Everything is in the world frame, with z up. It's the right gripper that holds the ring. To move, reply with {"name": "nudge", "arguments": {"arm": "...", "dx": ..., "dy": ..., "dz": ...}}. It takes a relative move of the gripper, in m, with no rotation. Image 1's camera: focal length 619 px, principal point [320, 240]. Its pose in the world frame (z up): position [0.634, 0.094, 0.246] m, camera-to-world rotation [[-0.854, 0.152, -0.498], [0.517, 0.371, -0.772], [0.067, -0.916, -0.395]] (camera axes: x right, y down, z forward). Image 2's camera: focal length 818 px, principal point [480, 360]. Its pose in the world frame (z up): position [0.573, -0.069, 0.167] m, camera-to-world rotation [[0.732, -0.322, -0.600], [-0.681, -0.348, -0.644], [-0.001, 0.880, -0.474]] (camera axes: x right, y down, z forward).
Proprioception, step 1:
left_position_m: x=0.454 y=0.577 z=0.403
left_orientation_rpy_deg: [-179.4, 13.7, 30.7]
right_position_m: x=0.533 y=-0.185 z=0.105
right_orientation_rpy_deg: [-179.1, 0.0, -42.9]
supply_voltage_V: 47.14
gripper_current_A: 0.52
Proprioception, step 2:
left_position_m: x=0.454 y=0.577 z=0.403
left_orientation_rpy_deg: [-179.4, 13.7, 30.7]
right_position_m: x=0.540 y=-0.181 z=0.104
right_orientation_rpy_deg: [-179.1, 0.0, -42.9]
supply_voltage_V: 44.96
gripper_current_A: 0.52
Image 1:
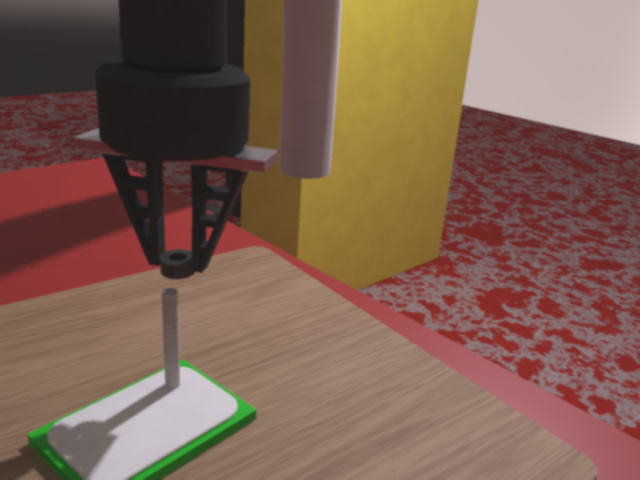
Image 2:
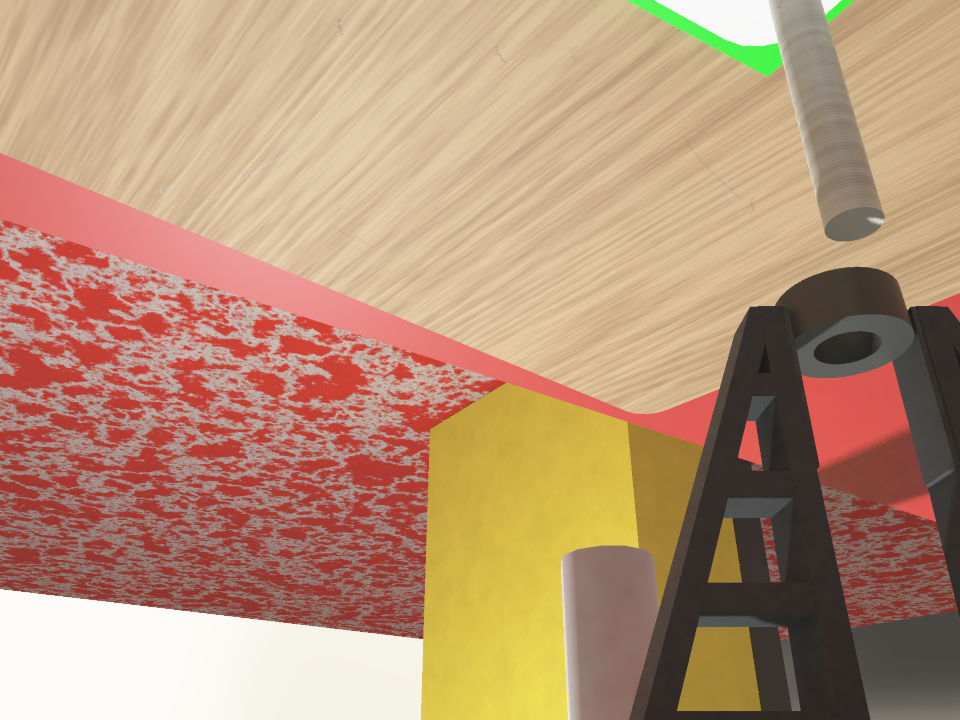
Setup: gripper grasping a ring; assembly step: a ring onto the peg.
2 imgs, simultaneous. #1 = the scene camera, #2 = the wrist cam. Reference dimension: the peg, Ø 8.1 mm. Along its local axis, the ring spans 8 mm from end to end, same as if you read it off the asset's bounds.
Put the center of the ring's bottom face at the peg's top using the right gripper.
{"name": "nudge", "arguments": {"arm": "right", "dx": 0.007, "dy": 0.006, "dz": -0.007}}
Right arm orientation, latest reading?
[-179.1, 0.0, -42.9]
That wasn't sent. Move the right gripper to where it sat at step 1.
{"name": "nudge", "arguments": {"arm": "right", "dx": -0.007, "dy": -0.004, "dz": 0.001}}
